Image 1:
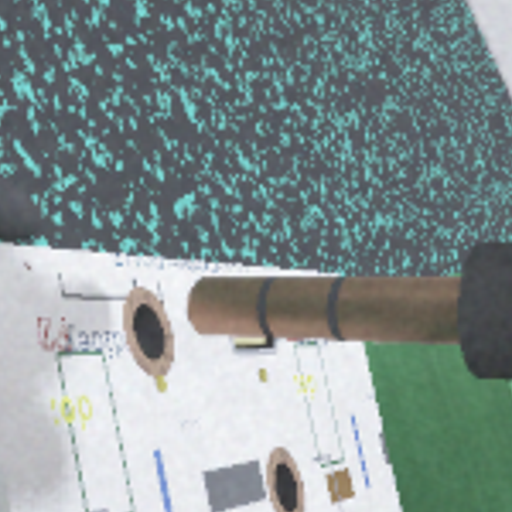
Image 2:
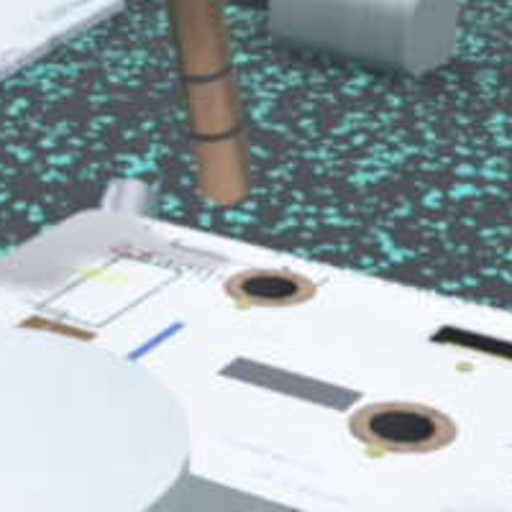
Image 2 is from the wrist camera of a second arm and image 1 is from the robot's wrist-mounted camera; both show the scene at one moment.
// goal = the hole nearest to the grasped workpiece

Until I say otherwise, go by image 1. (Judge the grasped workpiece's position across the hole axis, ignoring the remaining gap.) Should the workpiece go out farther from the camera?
Yes
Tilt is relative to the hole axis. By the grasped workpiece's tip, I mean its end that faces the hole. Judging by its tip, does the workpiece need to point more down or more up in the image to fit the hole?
down
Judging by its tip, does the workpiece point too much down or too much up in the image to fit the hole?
up
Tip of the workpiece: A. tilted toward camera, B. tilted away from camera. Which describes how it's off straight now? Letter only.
B
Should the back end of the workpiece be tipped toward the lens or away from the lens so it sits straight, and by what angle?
Away from the lens, 6°
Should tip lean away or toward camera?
toward
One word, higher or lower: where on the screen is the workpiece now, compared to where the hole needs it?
higher
